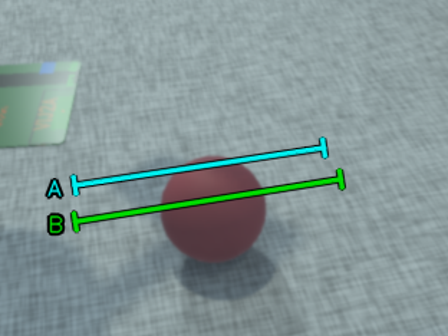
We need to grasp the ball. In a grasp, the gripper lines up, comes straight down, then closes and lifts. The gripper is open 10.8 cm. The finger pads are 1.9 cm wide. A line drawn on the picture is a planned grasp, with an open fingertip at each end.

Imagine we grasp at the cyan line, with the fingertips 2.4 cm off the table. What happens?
A finger catches its edge, and pushes it aside.
